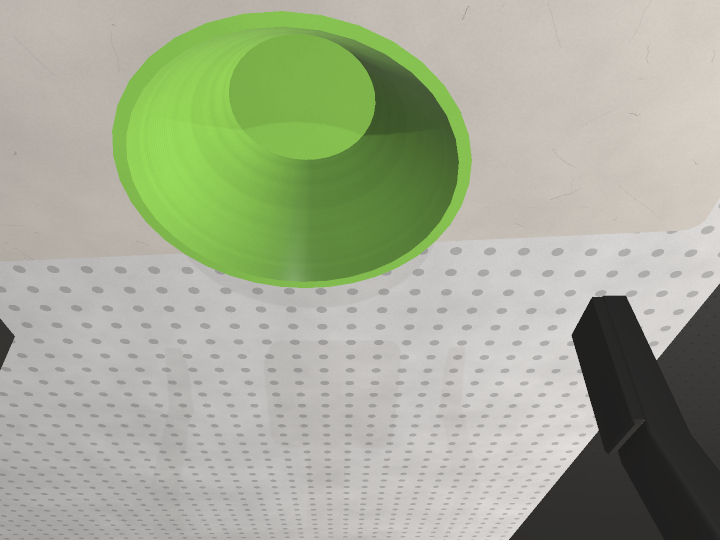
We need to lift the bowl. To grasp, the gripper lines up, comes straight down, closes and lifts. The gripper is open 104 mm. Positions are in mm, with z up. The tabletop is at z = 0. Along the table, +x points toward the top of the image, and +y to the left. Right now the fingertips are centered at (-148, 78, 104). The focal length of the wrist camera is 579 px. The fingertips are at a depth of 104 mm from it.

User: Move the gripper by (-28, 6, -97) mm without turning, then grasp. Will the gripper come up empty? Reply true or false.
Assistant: false

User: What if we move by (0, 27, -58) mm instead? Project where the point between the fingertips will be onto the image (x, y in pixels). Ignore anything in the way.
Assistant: (196, 121)

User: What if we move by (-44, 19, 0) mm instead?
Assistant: (228, 422)

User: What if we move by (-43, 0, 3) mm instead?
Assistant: (309, 433)

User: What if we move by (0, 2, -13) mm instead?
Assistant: (289, 261)
